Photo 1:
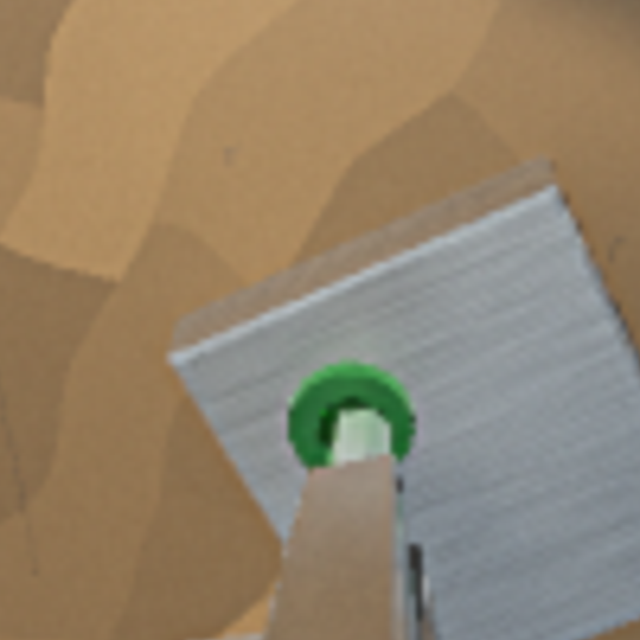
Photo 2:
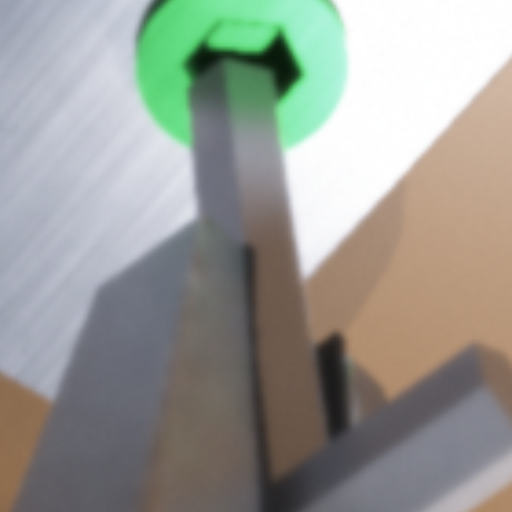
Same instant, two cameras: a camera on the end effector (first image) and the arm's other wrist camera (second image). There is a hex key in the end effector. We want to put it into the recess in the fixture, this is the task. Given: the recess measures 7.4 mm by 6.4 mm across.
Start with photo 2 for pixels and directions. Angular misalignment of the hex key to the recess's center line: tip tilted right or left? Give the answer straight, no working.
Left
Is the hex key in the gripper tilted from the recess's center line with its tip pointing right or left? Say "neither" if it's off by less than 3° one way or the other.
neither
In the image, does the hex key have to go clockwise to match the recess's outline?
No.
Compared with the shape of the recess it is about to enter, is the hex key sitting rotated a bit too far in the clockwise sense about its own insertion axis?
Yes
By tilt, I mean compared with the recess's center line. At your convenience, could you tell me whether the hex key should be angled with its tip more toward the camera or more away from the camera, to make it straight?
Away
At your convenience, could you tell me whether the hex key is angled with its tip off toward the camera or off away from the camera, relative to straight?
Toward
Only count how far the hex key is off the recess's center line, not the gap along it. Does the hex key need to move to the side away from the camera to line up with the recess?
No
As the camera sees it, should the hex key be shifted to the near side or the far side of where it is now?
the near side
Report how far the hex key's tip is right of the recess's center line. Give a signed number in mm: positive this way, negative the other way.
-0.9
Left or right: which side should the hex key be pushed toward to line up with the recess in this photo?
right
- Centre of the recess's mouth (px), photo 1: (350, 429)
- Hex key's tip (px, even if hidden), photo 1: (361, 431)
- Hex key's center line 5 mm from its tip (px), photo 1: (359, 452)
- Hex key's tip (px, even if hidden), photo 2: (232, 96)
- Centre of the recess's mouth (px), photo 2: (243, 69)
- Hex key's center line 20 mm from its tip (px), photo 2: (253, 278)
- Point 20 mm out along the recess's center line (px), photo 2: (254, 239)
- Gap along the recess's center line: 1.6 mm
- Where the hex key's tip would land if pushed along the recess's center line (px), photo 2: (231, 84)
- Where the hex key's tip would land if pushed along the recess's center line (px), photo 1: (361, 424)
